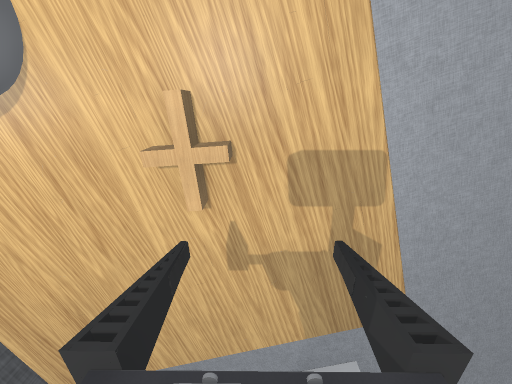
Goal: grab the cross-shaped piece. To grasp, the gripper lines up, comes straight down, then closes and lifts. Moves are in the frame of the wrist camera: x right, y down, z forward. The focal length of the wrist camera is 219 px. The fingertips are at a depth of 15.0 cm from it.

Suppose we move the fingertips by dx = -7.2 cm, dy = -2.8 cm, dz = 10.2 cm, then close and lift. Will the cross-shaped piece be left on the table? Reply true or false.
false
